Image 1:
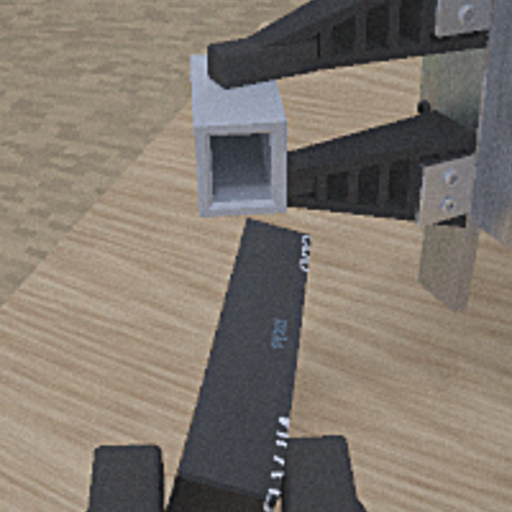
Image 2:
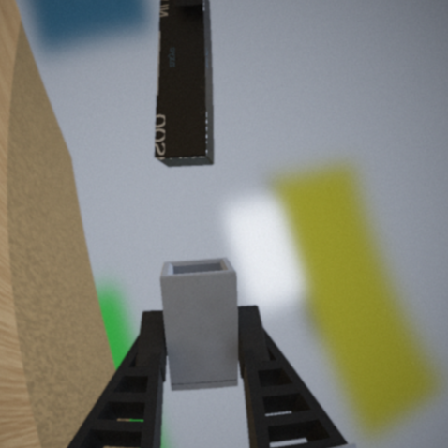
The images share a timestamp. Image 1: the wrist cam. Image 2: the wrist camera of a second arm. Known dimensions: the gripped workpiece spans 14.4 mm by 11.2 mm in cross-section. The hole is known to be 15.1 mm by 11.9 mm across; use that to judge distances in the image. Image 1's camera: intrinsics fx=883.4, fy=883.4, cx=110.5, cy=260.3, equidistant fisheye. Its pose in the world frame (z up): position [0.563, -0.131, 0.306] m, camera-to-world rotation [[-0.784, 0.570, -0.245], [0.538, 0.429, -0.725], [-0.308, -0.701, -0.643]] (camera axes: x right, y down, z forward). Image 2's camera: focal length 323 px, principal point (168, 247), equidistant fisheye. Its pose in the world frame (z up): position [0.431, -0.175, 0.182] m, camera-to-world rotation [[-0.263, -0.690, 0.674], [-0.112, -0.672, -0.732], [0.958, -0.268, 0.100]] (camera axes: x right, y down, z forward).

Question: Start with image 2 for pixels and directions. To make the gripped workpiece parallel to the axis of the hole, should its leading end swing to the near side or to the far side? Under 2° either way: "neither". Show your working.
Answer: If it were straight, the gripped workpiece would be seen about 94° from end-on
It's seen about 104° from end-on
Its back end leans 104 - 94 = 10° to the far side, so its leading end points to the near side
Answer: far side

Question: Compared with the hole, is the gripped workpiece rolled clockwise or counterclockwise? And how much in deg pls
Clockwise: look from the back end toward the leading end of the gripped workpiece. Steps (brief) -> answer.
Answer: Across its leading end, its midline runs from (162, 163) to (208, 161)
Matched to the hole, that would run from (161, 161) to (209, 162)
So it's rolled about 15° clockwise
Answer: 15° clockwise

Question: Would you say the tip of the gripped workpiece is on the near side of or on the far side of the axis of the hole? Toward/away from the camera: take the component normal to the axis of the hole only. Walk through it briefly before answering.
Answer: Image 2: leading end at (185, 162), hole at (196, 266)
Image 1: leading end at (268, 261), hole at (241, 170)
Let g be the gap along the axis, d the offset away from image 2's camera, and s the offset to the right in image 2
s ≈ -1.0 mm
In image 2 it looks 29.1 mm out along the axis: 0.97 g + 0.25 d = 29.1
In image 1 it looks 2.6 mm across the axis (right is positive): -1.0 d + 0.1 s = 2.6
Solving: g = 30.7 mm, d = -2.7 mm
Answer: near side
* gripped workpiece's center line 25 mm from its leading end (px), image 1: (252, 342)
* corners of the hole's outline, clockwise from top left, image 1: (209, 138), (270, 135), (272, 201), (213, 205)
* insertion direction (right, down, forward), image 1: [0.07, -0.56, 0.83]
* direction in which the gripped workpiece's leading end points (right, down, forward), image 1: [0.24, -0.48, 0.84]
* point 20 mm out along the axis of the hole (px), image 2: (191, 199)
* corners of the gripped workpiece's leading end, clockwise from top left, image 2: (156, 159), (204, 156), (212, 165), (168, 167)
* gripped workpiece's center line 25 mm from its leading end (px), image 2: (185, 83)
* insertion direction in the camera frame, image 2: [0.09, 0.98, 0.19]
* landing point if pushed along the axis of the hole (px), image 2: (193, 268)
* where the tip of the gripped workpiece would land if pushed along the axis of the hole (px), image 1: (255, 174)
